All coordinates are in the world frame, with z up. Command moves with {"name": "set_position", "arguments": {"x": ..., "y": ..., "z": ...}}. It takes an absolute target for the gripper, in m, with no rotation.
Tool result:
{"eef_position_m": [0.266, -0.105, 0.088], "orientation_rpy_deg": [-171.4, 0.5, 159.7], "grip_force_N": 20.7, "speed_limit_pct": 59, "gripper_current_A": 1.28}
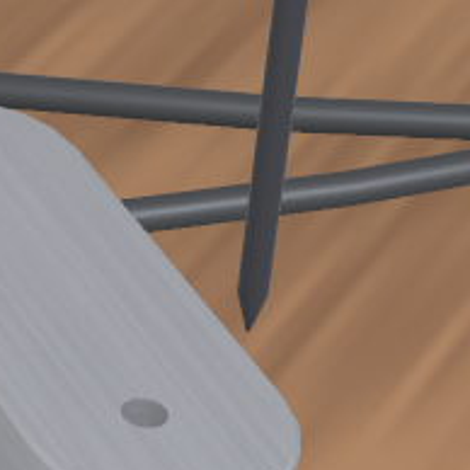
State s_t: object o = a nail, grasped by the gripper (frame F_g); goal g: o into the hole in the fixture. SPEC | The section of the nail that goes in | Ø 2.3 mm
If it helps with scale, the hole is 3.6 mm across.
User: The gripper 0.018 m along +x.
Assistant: {"name": "set_position", "arguments": {"x": 0.284, "y": -0.105, "z": 0.088}}

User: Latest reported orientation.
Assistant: [-171.4, 0.5, 159.7]

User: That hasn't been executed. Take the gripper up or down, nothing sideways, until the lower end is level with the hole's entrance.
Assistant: {"name": "set_position", "arguments": {"x": 0.266, "y": -0.105, "z": 0.082}}
